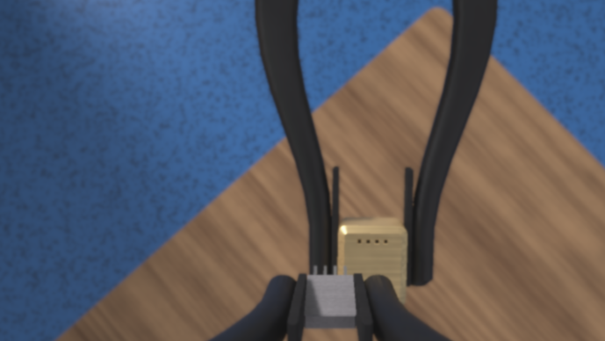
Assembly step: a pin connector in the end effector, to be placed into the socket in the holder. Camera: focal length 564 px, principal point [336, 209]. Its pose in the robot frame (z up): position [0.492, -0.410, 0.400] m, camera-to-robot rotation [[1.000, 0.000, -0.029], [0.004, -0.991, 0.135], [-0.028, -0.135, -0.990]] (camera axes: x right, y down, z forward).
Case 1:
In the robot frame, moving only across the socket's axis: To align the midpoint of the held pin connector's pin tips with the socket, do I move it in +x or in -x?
+x

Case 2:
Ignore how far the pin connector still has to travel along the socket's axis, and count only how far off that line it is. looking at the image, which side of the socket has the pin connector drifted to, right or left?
left

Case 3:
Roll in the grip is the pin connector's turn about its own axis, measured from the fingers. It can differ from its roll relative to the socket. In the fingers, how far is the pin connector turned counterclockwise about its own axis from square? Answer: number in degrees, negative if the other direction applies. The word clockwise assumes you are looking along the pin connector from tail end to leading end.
0

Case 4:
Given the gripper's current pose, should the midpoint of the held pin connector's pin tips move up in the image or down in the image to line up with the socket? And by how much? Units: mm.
2.9 mm up

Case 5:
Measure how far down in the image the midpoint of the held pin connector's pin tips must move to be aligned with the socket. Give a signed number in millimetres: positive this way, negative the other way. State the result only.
-2.9

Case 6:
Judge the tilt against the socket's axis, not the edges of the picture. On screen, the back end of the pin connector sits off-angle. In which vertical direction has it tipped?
Down

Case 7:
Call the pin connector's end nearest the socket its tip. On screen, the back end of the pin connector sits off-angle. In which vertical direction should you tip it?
Up

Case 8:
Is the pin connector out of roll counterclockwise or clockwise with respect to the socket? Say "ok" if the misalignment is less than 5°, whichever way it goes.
ok

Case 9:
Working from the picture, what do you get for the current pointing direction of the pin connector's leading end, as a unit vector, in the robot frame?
[-0.04, 0.47, -0.88]

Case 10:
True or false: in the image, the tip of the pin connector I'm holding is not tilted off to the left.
False

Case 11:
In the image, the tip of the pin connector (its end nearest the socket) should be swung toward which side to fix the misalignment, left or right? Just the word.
right

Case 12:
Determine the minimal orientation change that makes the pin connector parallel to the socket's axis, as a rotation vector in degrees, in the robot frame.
[-12, -2, -1]
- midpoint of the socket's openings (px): [372, 241]
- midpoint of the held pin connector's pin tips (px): [330, 267]
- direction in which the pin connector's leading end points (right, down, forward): [-0.01, -0.35, 0.94]
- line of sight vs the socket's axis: 12°
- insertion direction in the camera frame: [0.03, -0.15, 0.99]

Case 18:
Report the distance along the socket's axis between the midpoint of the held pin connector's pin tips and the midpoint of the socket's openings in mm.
Unclear when looking along the axis: probably 9 to 26 mm. A look from the side would settle it.
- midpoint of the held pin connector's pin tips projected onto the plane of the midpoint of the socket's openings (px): [332, 251]
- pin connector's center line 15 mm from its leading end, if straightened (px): [327, 283]
